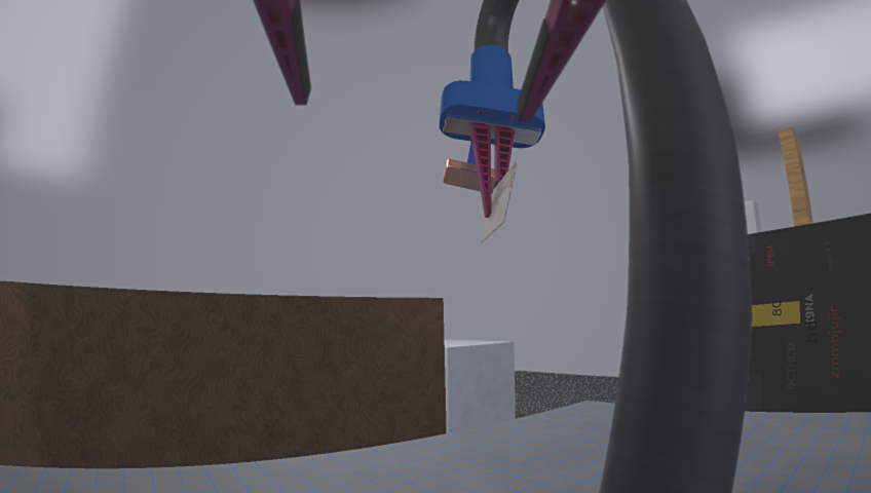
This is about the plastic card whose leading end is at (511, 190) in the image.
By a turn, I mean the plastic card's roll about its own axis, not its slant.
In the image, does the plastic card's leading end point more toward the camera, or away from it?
toward
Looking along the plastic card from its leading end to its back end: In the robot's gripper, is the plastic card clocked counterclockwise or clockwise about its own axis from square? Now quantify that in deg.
clockwise, 9°
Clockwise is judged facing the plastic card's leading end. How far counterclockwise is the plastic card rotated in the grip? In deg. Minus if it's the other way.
-9
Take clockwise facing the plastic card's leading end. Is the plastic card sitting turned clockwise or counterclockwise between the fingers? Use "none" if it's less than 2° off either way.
clockwise
